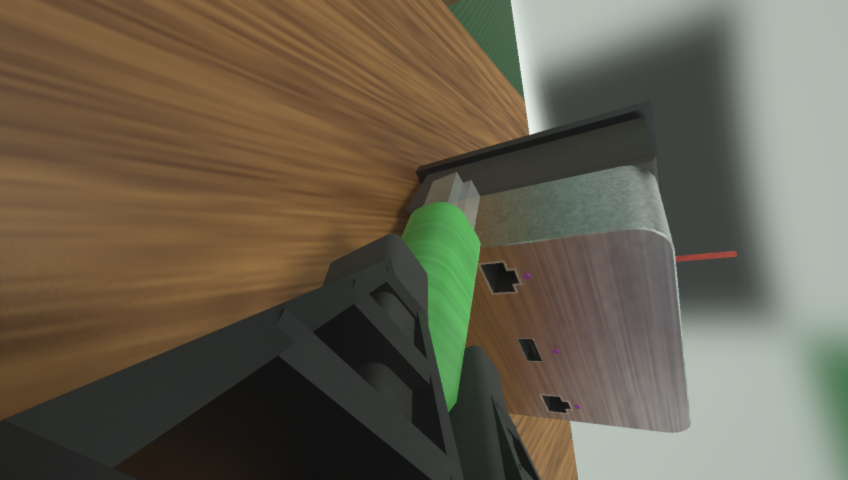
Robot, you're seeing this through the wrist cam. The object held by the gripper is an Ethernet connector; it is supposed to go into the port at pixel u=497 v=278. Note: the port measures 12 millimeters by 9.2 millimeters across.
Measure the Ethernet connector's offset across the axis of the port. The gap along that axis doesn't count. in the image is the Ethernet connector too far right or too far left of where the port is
too far left
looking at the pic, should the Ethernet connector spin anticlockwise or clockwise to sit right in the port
clockwise
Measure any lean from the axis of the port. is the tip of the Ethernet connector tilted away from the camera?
yes
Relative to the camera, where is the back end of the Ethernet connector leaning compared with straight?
Toward the camera
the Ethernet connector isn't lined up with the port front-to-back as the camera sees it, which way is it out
forward, toward the camera
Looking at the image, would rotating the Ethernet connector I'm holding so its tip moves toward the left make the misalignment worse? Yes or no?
Yes
